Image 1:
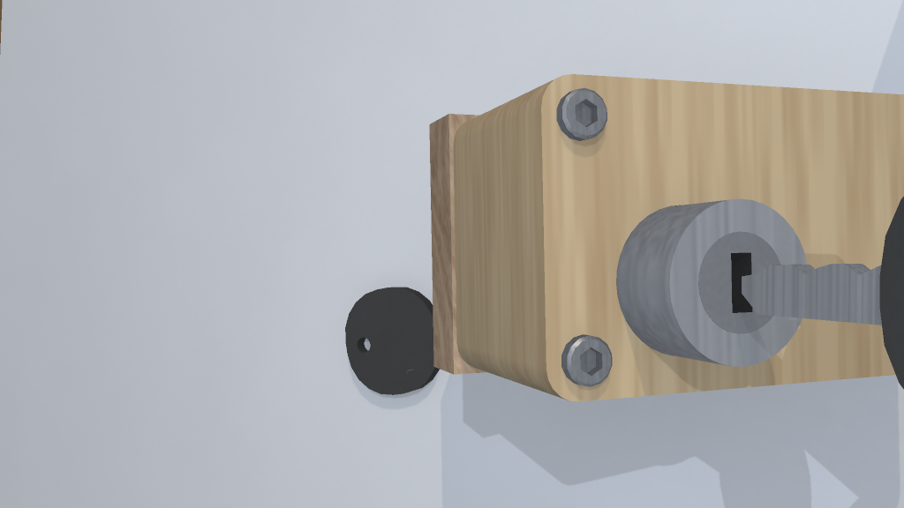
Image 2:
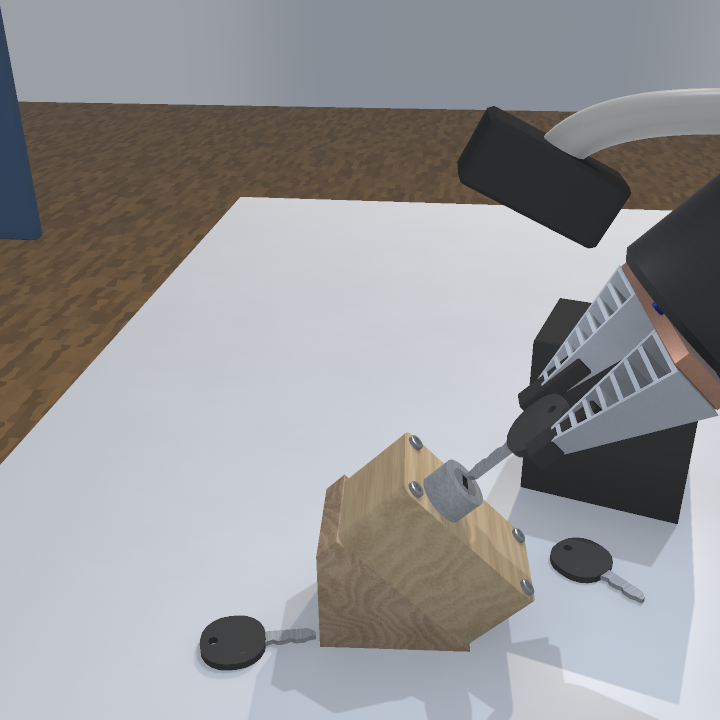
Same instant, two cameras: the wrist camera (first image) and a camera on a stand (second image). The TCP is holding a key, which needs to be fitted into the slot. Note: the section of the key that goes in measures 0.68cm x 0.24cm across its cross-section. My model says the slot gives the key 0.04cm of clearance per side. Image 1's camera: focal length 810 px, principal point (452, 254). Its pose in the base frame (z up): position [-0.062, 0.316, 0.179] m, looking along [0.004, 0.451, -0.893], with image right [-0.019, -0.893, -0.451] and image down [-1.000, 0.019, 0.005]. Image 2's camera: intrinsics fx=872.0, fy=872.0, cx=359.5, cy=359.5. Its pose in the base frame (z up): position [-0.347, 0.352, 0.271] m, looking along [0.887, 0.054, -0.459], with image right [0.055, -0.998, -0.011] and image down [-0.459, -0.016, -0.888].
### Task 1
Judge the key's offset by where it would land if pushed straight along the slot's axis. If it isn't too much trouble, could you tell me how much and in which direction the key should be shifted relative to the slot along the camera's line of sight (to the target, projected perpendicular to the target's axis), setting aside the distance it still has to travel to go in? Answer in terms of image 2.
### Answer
0.6 mm away from the camera
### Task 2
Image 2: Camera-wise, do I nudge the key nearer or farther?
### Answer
farther
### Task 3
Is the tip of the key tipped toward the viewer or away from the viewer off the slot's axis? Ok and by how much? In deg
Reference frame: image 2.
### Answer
0°
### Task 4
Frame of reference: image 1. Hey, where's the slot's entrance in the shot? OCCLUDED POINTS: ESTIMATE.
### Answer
(741, 282)
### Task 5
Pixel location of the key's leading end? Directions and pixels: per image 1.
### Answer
(749, 284)
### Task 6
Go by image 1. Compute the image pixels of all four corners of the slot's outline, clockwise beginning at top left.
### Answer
(730, 253), (751, 252), (752, 312), (732, 313)
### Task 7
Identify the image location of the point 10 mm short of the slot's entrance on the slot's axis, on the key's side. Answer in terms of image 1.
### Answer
(800, 284)
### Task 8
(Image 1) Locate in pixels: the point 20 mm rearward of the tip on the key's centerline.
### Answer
(886, 290)
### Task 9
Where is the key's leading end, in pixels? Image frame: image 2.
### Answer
(468, 477)
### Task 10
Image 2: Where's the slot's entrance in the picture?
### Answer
(465, 481)
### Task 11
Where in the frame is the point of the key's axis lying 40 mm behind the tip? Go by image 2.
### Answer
(549, 416)
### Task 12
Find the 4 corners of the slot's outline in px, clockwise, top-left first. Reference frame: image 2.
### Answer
(462, 473), (467, 478), (468, 489), (463, 485)
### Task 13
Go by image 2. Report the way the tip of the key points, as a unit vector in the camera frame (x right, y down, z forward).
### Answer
[-0.70, 0.61, 0.36]
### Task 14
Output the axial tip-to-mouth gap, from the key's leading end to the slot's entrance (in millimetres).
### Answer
2.6 mm
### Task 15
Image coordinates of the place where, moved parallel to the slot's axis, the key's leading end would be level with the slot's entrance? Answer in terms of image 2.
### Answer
(463, 480)
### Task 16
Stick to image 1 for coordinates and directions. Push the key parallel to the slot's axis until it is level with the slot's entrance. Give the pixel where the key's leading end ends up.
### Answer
(735, 284)
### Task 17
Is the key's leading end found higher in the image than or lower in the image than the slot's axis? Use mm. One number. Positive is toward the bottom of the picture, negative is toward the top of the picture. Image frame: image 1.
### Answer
0.2
